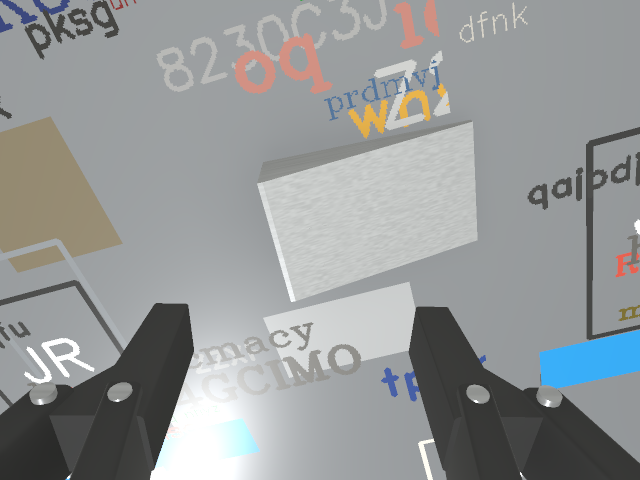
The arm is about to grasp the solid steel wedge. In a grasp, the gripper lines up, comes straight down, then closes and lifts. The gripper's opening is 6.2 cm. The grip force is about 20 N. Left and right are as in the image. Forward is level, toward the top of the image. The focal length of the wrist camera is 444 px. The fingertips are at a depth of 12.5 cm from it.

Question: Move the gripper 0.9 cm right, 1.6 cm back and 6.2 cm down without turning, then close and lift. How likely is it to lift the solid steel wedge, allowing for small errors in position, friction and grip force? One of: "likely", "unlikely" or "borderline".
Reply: unlikely

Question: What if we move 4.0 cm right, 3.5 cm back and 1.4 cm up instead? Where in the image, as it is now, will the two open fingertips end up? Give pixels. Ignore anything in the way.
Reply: (336, 452) and (545, 453)

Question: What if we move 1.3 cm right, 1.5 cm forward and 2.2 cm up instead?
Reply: (218, 340) and (495, 343)

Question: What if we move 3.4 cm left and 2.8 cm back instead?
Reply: (92, 401) and (295, 402)

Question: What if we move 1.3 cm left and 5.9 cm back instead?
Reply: (176, 465) and (357, 465)

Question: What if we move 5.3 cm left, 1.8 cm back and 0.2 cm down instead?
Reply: (22, 374) and (231, 375)

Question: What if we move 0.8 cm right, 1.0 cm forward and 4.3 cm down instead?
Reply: (238, 226) and (412, 230)

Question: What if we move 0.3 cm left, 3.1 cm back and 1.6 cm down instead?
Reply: (204, 371) and (384, 372)

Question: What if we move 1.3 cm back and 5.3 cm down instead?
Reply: (227, 269) and (381, 271)
